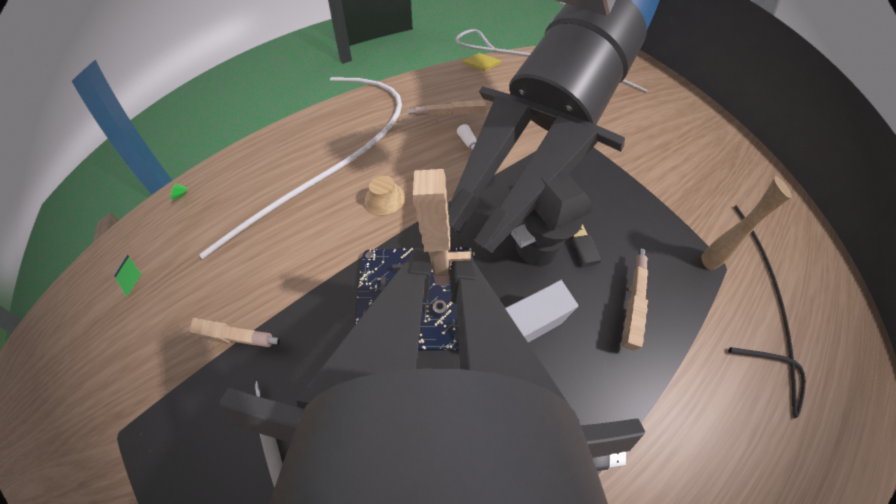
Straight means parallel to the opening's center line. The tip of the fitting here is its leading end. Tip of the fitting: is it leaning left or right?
Right.
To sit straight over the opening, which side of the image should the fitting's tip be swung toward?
Left
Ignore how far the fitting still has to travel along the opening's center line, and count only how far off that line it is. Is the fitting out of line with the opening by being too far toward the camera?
No
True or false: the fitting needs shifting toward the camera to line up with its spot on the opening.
True
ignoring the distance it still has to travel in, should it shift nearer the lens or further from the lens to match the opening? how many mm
nearer the lens, 1.8 mm
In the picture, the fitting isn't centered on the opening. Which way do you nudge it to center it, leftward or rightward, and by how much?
Leftward, 2.7 mm
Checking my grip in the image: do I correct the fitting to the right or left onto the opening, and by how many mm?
Left, 2.7 mm
